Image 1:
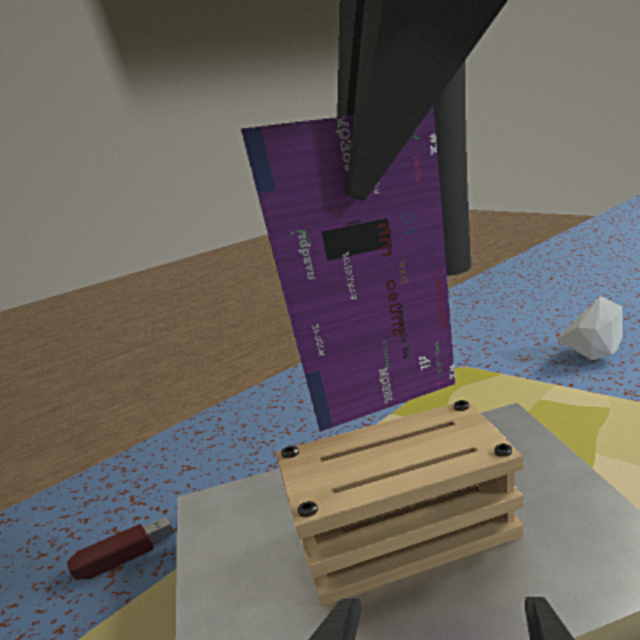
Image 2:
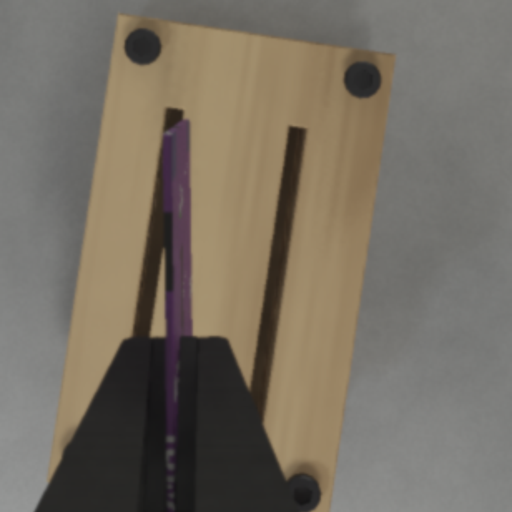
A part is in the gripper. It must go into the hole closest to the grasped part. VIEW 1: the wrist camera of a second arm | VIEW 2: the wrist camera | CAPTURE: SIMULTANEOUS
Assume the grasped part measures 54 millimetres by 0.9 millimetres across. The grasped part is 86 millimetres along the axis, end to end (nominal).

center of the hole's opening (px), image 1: (406, 468)
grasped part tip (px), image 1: (390, 406)
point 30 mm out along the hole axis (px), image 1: (395, 396)
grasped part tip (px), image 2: (189, 284)
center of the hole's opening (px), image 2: (151, 262)
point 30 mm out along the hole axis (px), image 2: (142, 286)
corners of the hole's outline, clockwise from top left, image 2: (166, 106), (184, 109), (137, 420), (119, 417)
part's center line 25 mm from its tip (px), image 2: (185, 308)
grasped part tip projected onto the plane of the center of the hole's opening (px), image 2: (192, 266)
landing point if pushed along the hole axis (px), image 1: (399, 459)

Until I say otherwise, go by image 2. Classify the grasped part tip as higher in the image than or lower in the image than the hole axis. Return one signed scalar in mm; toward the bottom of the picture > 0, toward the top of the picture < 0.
0.6

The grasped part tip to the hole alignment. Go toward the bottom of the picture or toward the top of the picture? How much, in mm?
0.6 mm up

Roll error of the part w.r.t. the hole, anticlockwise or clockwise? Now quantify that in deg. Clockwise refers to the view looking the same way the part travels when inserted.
9° anticlockwise

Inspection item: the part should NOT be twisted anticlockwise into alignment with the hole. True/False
True

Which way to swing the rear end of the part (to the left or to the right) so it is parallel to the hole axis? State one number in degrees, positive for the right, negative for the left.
0

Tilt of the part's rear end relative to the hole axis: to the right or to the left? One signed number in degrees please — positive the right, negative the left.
0

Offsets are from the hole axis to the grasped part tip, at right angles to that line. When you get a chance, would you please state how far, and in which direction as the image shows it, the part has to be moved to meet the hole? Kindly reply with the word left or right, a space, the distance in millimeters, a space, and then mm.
left 7.3 mm

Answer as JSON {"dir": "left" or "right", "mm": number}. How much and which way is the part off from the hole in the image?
{"dir": "right", "mm": 7.3}

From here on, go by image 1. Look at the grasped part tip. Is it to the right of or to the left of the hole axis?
left

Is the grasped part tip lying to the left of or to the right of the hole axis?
left

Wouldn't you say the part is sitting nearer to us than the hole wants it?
No

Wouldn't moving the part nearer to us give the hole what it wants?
Yes
